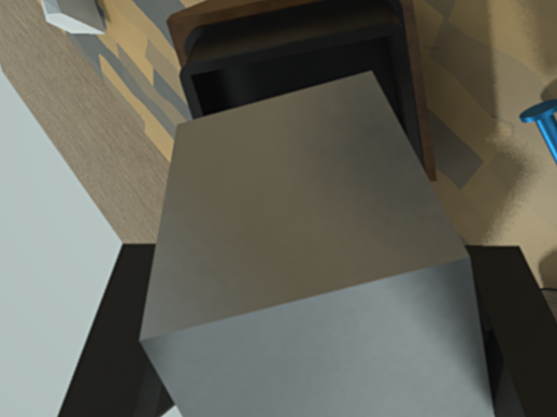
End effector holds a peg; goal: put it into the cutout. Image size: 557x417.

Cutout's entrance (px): [309, 143]
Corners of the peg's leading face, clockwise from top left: [177, 124], [371, 70], [404, 223], [236, 267]
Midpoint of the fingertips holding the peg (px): [318, 264]
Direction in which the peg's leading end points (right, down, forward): [-0.07, -0.45, 0.89]
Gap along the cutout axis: 1.33 cm
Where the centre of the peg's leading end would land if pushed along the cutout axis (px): [298, 143]
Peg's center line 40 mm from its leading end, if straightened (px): [296, 345]
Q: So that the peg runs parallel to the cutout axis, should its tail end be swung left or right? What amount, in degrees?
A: Left, 6°
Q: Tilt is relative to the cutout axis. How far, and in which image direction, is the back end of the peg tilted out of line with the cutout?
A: 6° to the right
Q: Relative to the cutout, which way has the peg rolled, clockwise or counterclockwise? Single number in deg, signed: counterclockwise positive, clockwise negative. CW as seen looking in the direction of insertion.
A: 2
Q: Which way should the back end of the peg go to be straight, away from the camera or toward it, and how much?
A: Toward the camera, 2 degrees.
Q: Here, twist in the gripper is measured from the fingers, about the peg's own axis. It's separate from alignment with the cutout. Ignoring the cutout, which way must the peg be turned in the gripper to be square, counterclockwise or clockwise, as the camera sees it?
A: It must be turned clockwise in the gripper.
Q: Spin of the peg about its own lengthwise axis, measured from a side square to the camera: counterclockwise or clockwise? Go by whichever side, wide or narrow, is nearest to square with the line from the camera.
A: Counterclockwise
